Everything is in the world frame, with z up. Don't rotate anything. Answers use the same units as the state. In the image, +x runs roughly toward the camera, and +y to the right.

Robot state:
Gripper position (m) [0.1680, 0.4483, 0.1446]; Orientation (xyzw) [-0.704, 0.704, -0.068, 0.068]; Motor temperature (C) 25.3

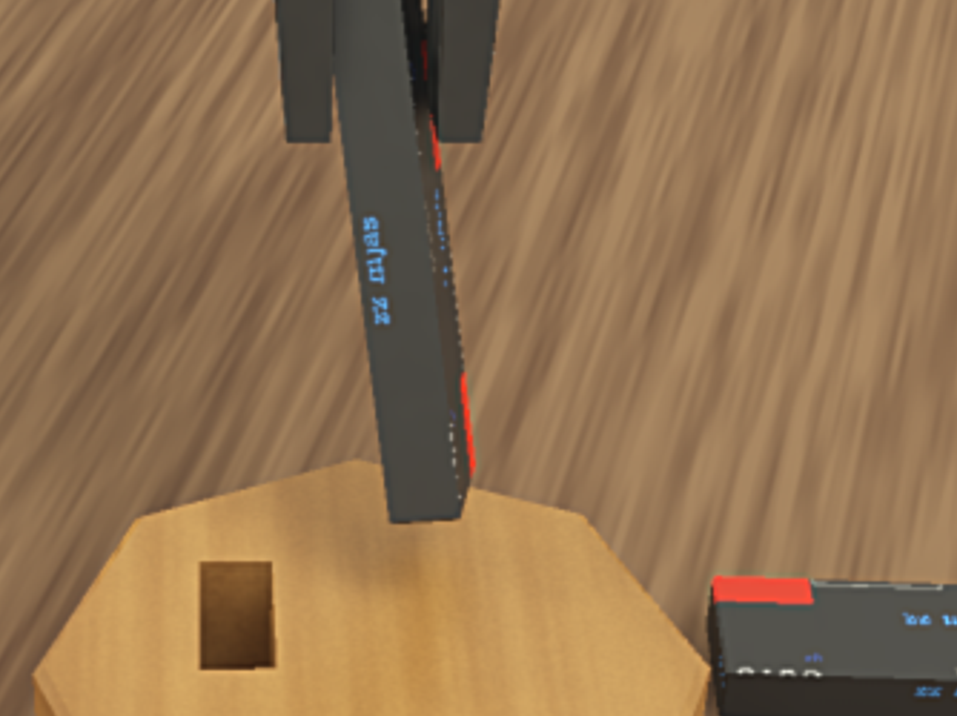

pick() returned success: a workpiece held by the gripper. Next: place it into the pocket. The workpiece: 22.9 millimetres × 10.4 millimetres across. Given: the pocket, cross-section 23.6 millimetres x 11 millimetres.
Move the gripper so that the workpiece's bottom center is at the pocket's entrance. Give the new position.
[0.1797, 0.4193, 0.1322]
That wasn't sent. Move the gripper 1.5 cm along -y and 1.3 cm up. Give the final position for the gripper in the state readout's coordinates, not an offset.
[0.1680, 0.4333, 0.1576]
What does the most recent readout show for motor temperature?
25.3 C
